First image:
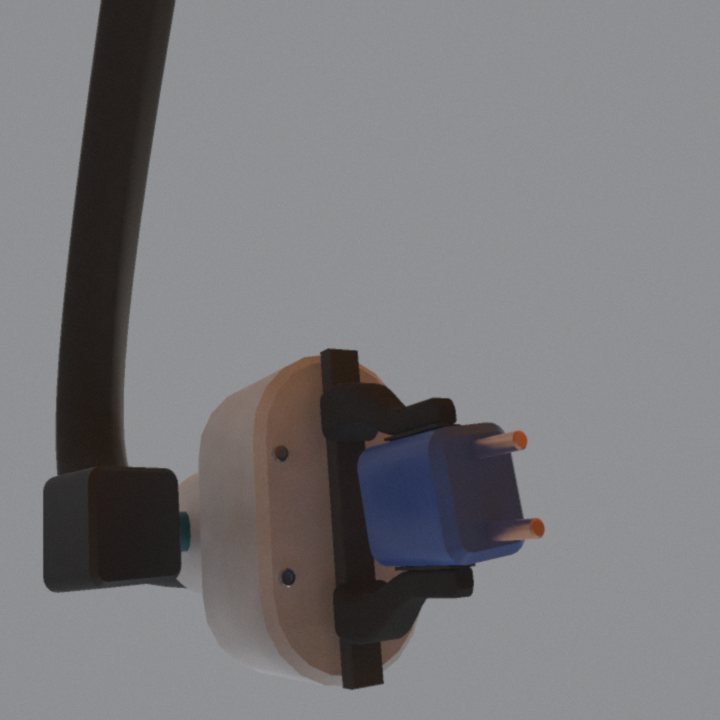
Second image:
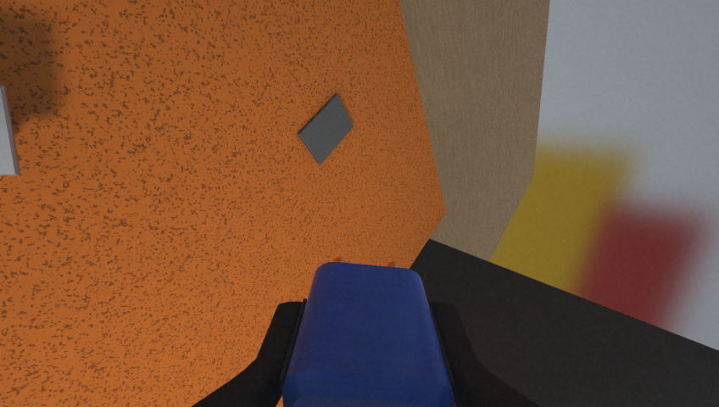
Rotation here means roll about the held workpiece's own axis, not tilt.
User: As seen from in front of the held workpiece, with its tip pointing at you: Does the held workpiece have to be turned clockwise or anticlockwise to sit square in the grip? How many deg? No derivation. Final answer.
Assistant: Clockwise, 6 degrees
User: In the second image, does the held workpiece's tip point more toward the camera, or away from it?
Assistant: Away
